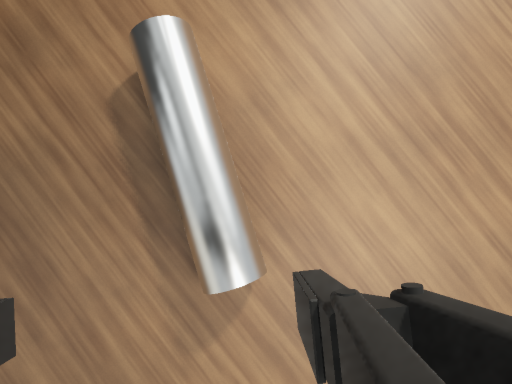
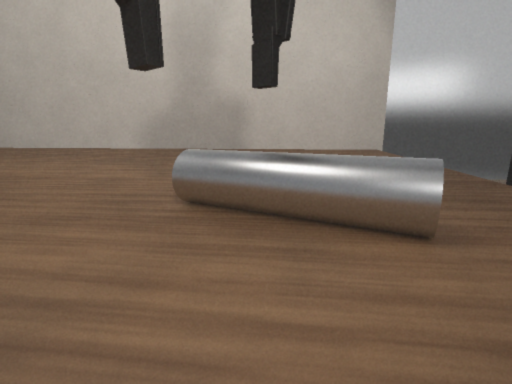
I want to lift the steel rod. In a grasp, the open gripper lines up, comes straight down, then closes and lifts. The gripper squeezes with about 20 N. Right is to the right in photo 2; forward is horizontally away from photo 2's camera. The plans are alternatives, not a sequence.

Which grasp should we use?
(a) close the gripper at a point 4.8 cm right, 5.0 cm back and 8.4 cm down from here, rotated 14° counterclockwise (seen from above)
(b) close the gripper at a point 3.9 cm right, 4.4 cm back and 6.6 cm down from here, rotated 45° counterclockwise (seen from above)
(a)
